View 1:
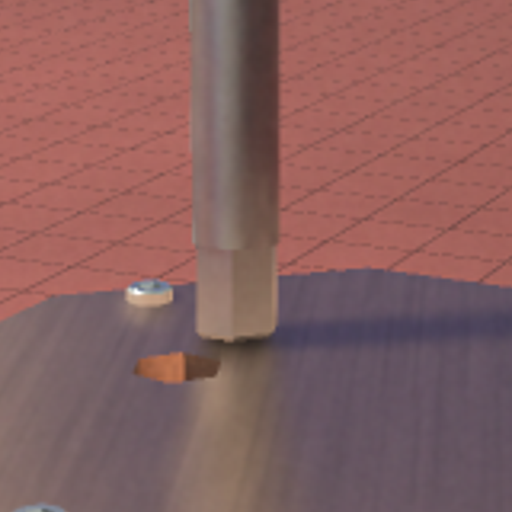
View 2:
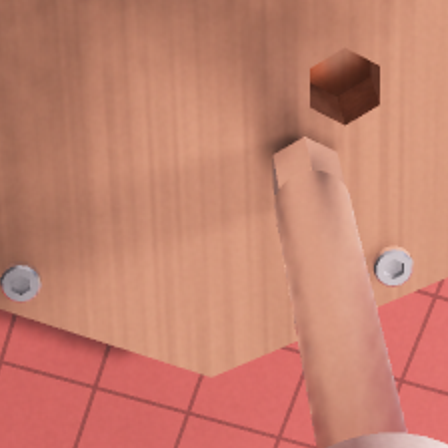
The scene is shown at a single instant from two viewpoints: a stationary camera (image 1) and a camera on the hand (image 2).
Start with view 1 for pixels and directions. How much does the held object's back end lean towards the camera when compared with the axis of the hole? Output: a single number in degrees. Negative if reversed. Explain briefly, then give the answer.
Leading end at (237,333)
30 mm back along its center line: (234,52)
If it were straight, that would be at (236,56)
The difference has a component of 5.7 px away from the camera
At about 1.79 px/mm, that's 5.7 / 1.79 = 3.2 mm
Its back end leans asin(3.2 / 30) = 6° that way, so its leading end points towards the camera
So: -6
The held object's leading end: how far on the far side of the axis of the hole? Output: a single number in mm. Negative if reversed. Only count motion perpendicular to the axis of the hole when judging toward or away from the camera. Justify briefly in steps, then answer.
View 1: leading end at (237,333), hole at (177,367)
View 2: leading end at (304,168), hole at (345,86)
Let g be the gap along the axis, d the offset away from view 1's camera, and s the offset to the right in view 1
s ≈ 6.4 mm
In view 1 it looks 3.6 mm out along the axis: 0.95 g + 0.31 d = 3.6
In view 2 it looks 8.3 mm out along the axis: 0.33 g + 0.93 d - 0.15 s = 8.3
Solving: g = 0.6 mm, d = 9.7 mm
So: +9.7
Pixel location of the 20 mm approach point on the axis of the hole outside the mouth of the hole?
(174,179)
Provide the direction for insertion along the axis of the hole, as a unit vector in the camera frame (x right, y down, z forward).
[0.02, 0.93, 0.37]
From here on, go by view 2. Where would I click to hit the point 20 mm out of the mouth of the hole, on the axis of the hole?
(361,141)
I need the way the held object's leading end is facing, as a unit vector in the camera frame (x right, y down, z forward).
[-0.09, -0.55, 0.83]
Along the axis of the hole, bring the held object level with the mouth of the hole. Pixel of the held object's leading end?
(304,166)
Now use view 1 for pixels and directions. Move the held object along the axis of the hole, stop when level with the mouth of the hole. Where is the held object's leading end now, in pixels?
(237,338)
